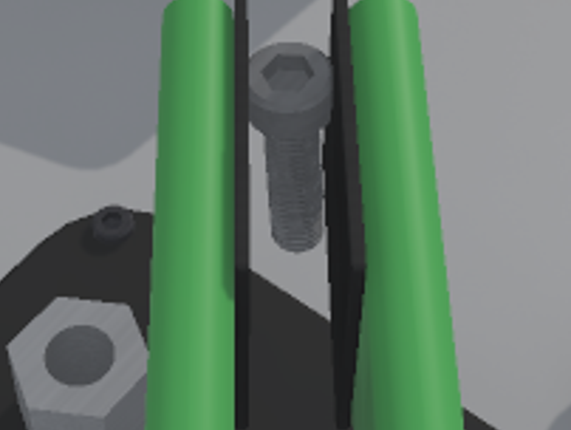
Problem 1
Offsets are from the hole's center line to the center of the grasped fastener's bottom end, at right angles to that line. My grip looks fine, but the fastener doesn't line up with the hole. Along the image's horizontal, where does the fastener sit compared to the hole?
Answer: To the right of it.
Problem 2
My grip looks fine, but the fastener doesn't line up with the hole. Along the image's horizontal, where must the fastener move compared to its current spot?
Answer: To the left of it.
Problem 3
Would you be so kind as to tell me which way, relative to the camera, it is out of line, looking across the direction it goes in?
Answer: Away from the camera
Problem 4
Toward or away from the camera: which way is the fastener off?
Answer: Away from the camera
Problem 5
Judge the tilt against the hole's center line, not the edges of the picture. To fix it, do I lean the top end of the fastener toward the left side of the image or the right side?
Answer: Right side
